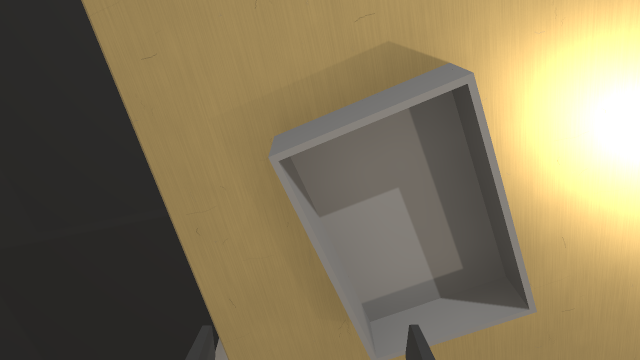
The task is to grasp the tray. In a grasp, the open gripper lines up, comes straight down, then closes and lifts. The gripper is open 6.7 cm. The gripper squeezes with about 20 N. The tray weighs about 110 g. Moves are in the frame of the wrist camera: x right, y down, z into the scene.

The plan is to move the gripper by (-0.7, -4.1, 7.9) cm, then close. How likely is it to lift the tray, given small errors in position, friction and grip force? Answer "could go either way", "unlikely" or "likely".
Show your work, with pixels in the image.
Open fingertips: (238, 206) and (362, 207)
Their height above the table: 4.0 cm
Way in: clear.
Between the pads: nothing. They close 0.3 cm short of it.
Answer: unlikely

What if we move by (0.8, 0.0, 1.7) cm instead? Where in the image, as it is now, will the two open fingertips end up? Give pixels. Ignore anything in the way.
(246, 323) and (419, 322)
